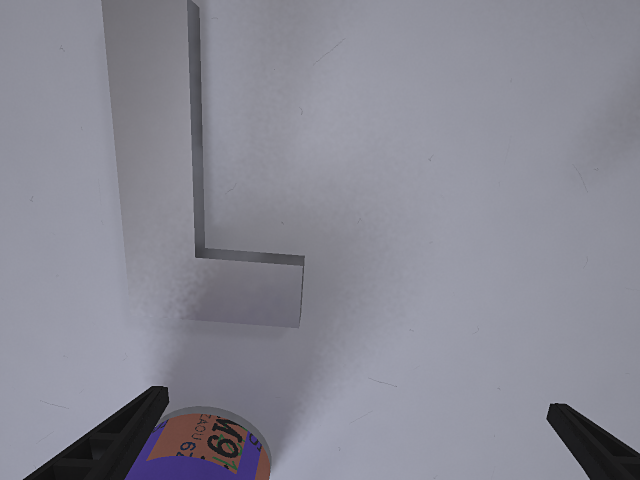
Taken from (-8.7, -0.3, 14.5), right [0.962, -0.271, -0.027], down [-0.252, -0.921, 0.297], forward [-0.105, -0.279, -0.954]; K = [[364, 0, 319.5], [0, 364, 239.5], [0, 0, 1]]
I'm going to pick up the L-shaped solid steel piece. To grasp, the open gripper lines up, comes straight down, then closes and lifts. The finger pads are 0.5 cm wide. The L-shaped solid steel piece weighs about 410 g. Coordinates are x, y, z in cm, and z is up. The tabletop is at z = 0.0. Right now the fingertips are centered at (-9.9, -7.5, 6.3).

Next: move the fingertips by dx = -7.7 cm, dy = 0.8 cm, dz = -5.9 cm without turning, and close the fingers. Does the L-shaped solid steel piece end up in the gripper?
No

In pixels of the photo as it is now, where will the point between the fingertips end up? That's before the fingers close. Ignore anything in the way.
(175, 327)

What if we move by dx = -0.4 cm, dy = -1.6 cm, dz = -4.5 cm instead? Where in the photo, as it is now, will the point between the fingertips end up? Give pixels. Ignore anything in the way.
(349, 356)

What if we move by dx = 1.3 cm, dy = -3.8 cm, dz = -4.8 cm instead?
(400, 385)

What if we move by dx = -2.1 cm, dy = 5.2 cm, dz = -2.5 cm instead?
(242, 221)

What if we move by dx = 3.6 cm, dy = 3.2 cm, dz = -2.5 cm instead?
(439, 236)

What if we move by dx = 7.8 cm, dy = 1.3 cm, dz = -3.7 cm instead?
(564, 245)

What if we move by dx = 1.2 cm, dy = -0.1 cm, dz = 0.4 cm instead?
(404, 407)
